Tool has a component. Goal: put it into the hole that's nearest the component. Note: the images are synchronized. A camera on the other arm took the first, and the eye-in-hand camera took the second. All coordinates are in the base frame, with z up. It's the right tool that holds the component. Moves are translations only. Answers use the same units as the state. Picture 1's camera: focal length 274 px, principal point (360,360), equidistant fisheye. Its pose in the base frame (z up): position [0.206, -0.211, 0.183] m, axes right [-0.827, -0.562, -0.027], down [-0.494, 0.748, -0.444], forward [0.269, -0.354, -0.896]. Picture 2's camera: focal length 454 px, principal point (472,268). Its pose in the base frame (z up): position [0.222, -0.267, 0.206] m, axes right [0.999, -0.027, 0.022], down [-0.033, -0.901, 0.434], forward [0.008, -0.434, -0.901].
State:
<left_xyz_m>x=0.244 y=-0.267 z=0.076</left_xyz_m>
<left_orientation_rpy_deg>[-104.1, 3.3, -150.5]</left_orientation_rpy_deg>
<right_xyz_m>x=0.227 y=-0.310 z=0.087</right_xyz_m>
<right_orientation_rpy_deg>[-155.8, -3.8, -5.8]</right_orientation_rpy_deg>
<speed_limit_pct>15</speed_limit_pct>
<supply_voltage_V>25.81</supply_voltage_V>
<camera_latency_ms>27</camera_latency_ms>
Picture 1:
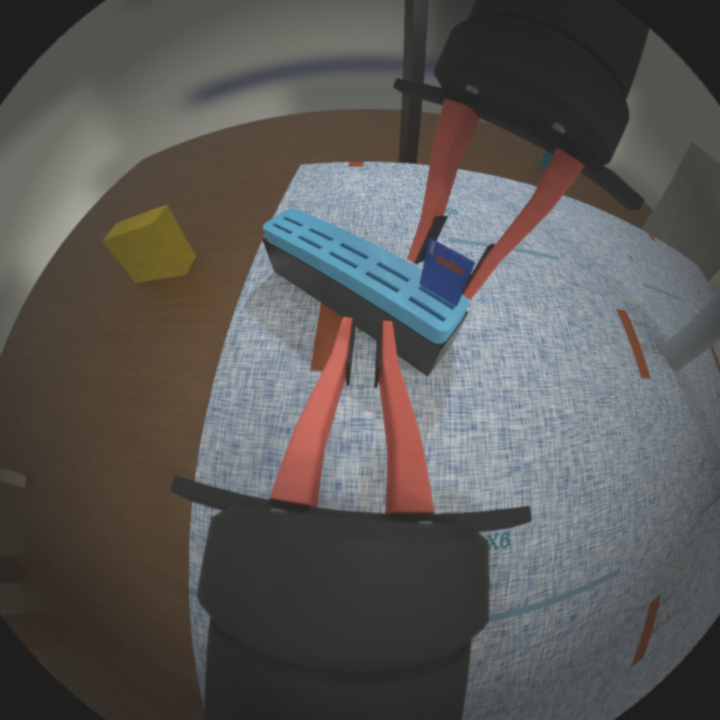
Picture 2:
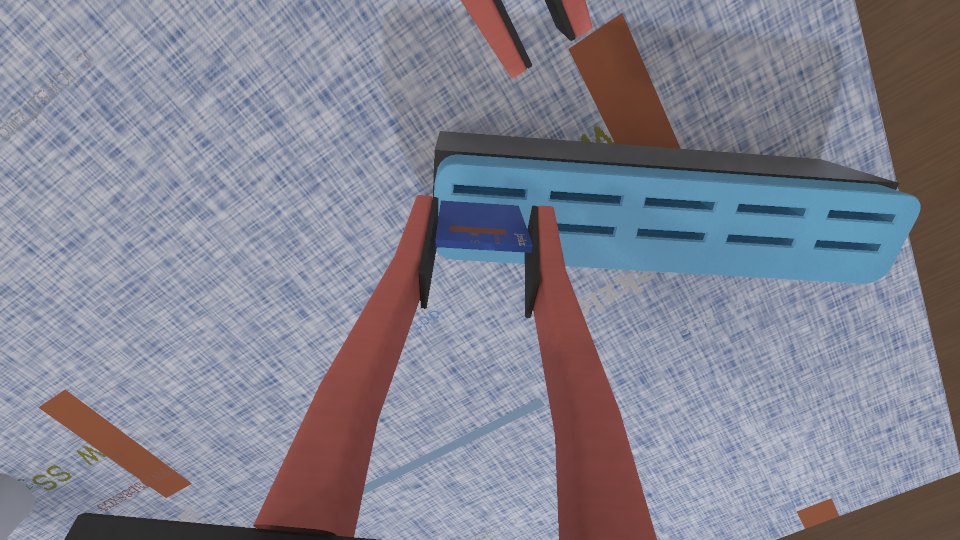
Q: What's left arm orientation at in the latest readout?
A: [-104.1, 3.3, -150.5]

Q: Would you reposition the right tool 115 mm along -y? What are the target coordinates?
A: x=0.227 y=-0.425 z=0.087
